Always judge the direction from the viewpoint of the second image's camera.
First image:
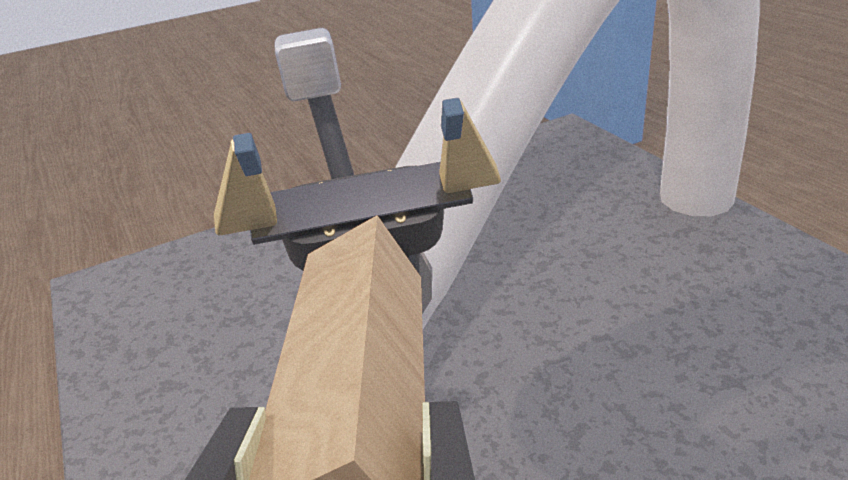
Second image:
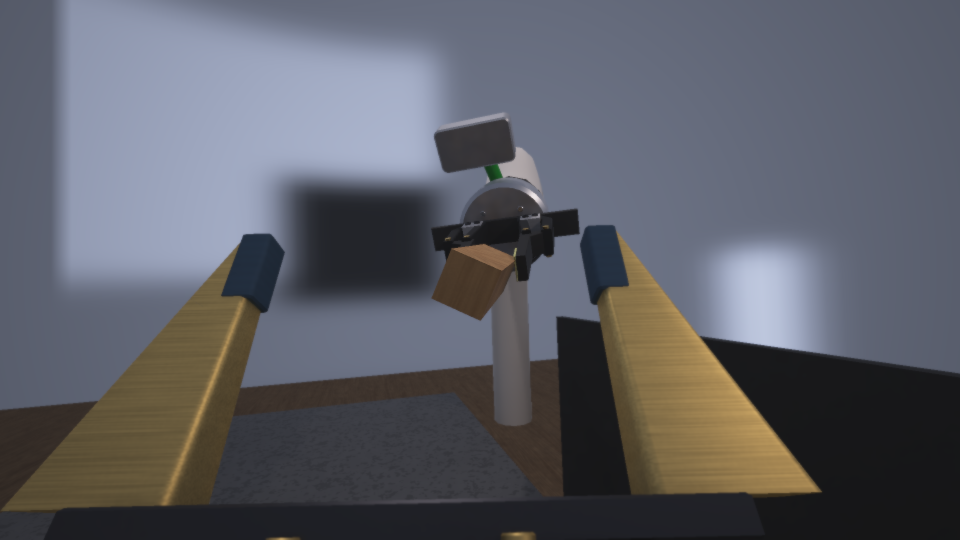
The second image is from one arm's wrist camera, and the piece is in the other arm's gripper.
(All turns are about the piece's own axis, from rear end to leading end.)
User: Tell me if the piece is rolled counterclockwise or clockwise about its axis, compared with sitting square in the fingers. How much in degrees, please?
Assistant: Clockwise, 29.8°
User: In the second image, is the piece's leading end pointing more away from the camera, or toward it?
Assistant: Toward
